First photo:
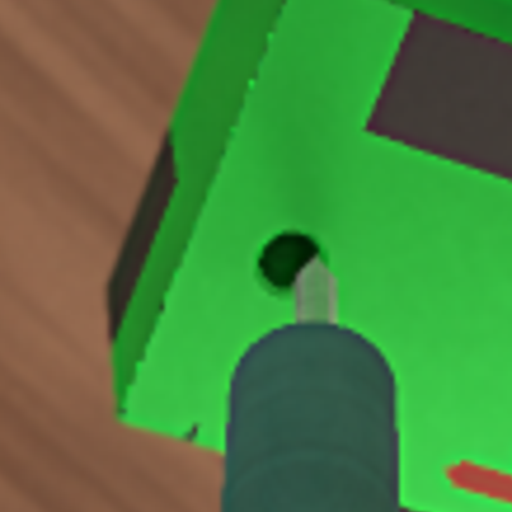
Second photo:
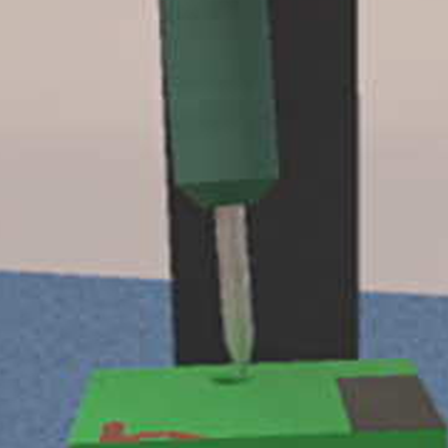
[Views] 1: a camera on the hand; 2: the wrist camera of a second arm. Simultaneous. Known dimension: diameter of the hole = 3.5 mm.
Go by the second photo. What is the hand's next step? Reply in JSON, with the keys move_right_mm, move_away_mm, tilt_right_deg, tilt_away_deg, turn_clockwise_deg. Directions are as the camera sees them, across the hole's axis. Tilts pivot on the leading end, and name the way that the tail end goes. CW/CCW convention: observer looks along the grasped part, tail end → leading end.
{"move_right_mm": -0.8, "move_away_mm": 1.2, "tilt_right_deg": 2, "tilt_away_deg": -6, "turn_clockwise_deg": 0}
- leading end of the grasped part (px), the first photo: x=316, y=259
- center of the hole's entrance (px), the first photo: x=291, y=264
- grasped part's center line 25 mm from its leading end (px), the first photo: x=311, y=480
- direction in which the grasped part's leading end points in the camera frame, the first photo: [-0.01, -0.54, 0.84]
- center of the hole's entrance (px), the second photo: x=232, y=379
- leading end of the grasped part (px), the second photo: x=242, y=379
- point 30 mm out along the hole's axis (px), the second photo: x=216, y=4
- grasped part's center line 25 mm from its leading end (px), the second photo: x=218, y=70
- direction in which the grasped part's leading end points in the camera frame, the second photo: [0.07, 0.97, 0.24]
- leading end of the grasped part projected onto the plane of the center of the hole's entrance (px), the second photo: x=242, y=381
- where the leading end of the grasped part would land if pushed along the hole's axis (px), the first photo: x=315, y=257

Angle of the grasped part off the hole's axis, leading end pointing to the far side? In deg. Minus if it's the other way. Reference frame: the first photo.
1

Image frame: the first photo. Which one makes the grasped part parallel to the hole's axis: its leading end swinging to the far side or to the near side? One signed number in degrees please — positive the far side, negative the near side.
-1
